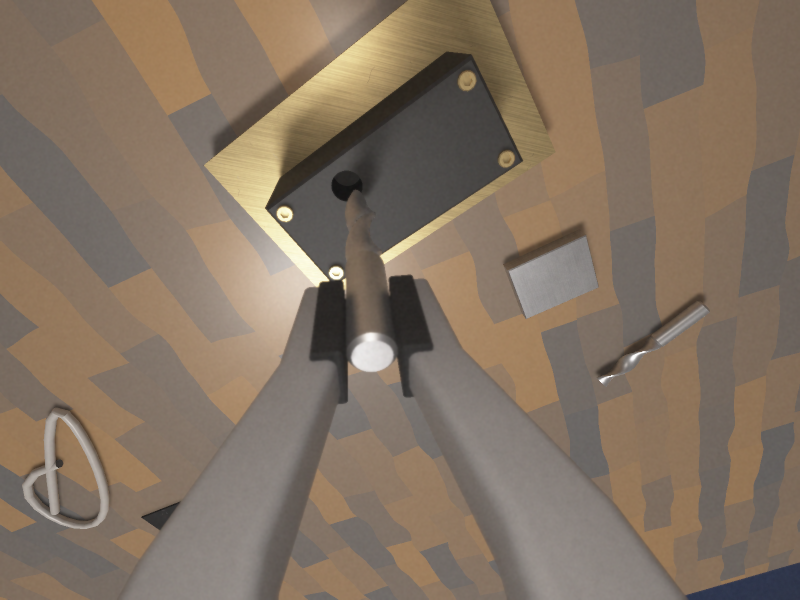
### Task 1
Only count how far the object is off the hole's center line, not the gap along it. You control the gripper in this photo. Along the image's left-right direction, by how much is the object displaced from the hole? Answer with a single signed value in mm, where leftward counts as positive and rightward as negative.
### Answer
-4.4 mm

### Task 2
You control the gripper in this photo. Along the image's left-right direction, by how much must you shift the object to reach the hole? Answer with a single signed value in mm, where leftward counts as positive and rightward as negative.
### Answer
+4.4 mm

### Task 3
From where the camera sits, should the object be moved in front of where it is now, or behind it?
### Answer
in front

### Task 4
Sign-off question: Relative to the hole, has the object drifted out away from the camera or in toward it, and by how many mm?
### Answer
Out away from the camera, 3.7 mm

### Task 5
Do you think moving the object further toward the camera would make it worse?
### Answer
No

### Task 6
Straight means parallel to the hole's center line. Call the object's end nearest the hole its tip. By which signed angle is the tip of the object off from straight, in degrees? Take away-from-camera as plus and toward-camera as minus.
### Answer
-3°

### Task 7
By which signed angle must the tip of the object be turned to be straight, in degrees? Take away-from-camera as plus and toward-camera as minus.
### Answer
+3°

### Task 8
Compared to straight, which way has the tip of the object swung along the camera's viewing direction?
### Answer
Toward the camera
